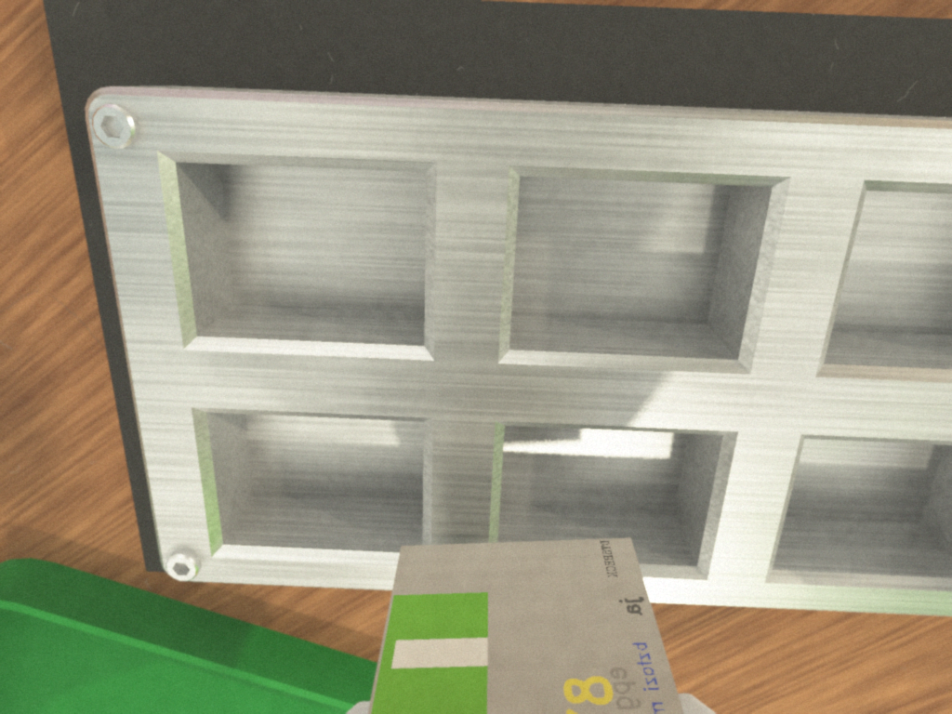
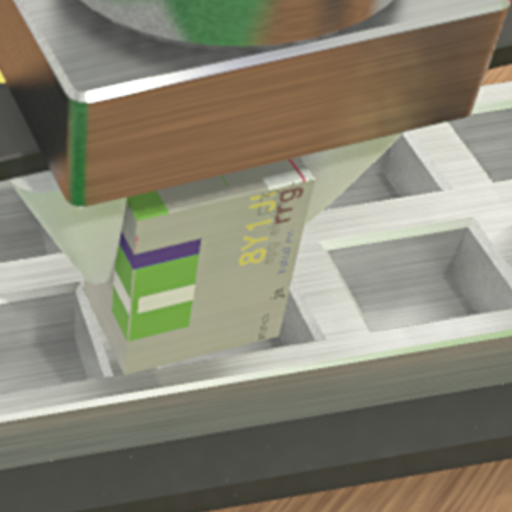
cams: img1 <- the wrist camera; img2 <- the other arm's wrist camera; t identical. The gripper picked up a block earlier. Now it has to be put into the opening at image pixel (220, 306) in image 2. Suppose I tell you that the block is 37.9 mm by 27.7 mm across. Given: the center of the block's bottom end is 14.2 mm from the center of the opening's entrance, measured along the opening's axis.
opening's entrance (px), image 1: [606, 504]
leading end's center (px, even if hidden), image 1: [518, 606]
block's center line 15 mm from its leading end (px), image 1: [521, 676]
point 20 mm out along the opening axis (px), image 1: [626, 577]
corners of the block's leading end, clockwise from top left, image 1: [404, 546], [627, 538], [623, 661], [419, 667]
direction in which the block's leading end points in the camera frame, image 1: [0.02, -0.38, 0.93]
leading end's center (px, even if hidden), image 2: [178, 313]
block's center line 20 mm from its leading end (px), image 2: [185, 255]
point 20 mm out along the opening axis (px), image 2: [229, 251]
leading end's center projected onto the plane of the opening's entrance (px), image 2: [173, 351]
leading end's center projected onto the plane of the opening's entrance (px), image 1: [515, 553]

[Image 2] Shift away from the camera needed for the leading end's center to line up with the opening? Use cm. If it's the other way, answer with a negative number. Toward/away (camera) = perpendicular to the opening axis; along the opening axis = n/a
+1.8

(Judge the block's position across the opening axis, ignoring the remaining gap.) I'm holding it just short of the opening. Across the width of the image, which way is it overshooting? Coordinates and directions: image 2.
To the left.

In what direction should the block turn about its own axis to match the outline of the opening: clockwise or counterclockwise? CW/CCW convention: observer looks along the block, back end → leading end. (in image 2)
clockwise

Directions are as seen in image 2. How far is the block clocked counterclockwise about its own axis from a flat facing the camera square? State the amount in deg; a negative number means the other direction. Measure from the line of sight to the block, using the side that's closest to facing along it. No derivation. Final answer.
+28
